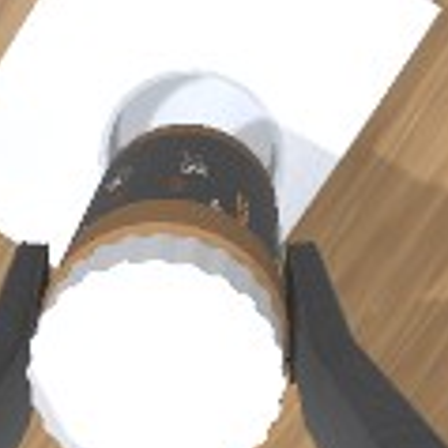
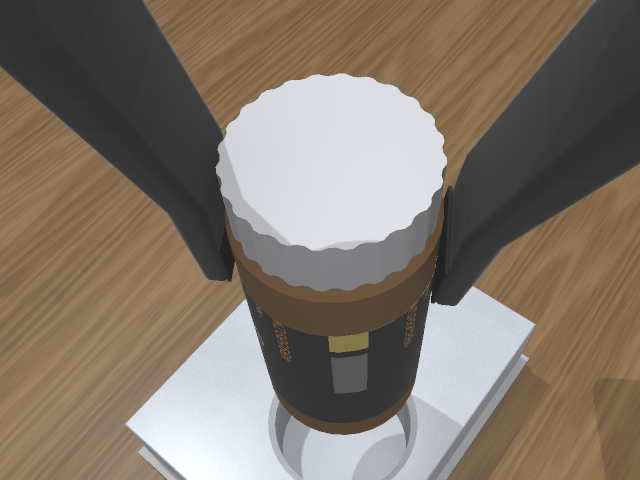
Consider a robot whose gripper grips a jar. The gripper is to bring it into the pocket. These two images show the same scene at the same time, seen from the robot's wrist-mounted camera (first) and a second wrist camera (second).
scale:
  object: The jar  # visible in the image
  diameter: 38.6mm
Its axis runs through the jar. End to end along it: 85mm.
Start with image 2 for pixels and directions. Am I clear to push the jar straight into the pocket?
Yes. It's lined up and straight, so push it straight in.
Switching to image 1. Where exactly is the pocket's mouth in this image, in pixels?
x=191, y=160
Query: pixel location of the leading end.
x=187, y=208
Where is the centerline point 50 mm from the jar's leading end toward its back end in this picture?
x=171, y=293
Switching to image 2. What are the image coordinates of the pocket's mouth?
x=342, y=419
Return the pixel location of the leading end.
x=343, y=364
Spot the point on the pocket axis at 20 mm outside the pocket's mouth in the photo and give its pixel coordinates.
x=340, y=396
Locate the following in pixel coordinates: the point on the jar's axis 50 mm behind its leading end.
x=337, y=266
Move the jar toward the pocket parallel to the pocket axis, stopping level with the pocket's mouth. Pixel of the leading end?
x=346, y=418
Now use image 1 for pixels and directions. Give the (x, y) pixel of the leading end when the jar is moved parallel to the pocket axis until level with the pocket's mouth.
x=196, y=159
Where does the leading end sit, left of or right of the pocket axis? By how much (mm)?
Right, 1.2 mm
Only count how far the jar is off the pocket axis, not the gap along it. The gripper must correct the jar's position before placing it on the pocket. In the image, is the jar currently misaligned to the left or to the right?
To the right
